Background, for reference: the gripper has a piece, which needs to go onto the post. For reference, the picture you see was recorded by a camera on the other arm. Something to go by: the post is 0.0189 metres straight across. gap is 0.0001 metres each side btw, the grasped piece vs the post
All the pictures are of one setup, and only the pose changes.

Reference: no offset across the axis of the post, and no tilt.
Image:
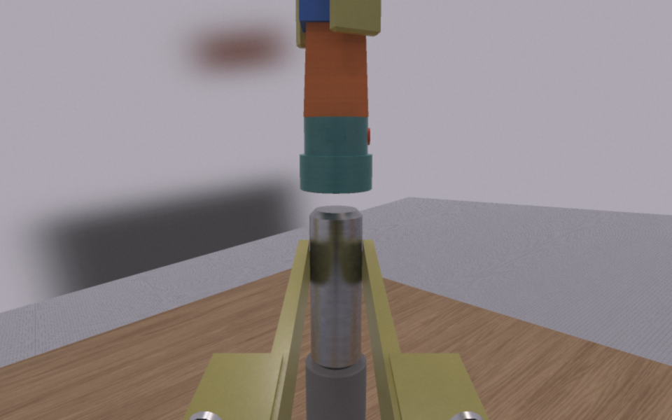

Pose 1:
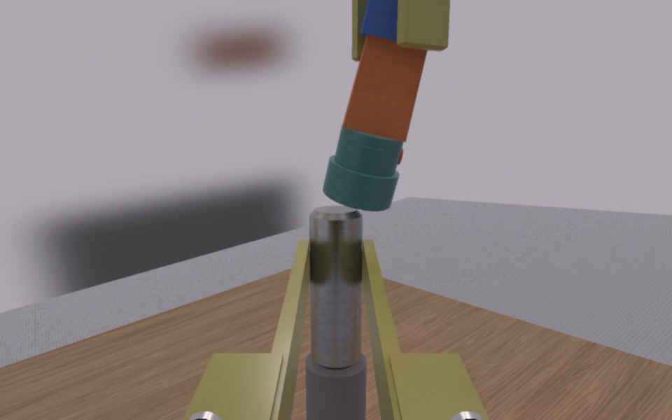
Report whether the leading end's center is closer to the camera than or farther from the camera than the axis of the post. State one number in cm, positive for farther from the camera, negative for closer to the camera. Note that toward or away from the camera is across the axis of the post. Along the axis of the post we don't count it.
0.4
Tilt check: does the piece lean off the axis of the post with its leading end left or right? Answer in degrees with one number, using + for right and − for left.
-13
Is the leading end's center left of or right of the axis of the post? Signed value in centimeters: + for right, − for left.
0.7
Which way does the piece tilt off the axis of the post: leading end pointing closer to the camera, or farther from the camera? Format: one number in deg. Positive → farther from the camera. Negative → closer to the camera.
10
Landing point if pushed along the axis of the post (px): [356, 207]

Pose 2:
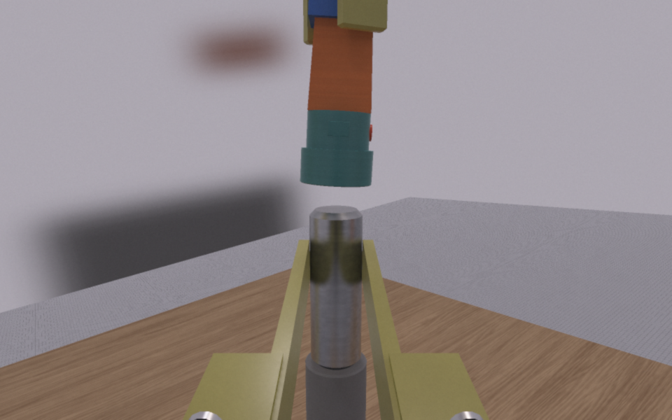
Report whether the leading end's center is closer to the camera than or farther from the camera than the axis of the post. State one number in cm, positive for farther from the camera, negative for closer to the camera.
0.2
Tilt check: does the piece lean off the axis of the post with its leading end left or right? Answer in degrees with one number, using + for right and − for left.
-3
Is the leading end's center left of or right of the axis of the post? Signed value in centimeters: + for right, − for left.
0.0
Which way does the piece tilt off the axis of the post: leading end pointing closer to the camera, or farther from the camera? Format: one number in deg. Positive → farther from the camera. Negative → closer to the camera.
-1
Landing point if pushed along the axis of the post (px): [335, 208]
